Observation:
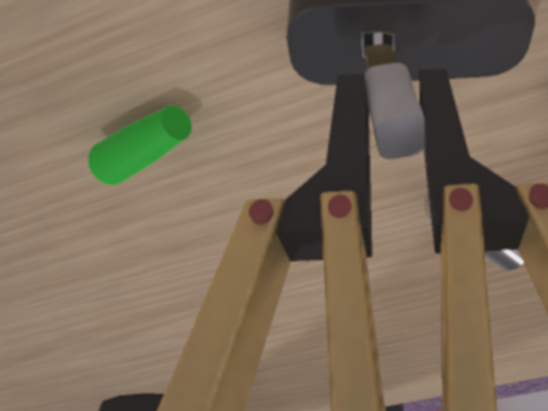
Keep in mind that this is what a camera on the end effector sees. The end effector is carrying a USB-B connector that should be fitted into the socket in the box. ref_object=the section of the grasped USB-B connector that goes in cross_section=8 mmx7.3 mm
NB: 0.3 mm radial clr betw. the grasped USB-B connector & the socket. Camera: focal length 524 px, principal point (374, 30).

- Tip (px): (379, 55)
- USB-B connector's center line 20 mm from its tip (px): (392, 104)
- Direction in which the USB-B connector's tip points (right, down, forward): [-0.15, -0.54, 0.83]
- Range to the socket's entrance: 14.2 cm
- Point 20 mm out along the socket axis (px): (383, 101)
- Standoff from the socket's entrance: 2.1 mm
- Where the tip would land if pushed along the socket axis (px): (378, 50)
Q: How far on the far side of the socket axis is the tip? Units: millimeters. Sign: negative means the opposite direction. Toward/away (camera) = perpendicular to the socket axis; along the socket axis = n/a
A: 2.4
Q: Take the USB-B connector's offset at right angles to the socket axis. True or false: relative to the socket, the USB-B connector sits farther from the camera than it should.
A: True
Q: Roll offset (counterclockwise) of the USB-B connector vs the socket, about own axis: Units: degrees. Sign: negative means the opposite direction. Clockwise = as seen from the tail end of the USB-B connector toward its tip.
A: 3
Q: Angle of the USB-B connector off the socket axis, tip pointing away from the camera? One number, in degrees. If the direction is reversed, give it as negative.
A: 9
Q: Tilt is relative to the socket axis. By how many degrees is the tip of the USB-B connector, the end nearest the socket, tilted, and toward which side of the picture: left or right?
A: 6° to the left
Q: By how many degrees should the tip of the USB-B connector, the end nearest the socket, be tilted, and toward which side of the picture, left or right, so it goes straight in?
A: 6° to the right
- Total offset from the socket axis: 2.4 mm
